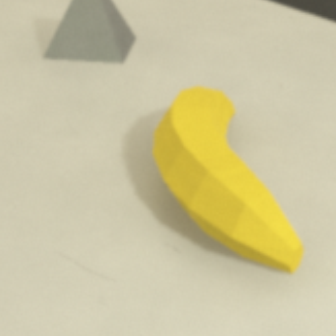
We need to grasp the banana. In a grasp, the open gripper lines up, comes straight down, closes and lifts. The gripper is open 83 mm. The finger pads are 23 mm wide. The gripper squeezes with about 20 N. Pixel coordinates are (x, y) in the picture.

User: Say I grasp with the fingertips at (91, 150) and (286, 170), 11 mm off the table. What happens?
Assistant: It's held firmly, and lifts cleanly.
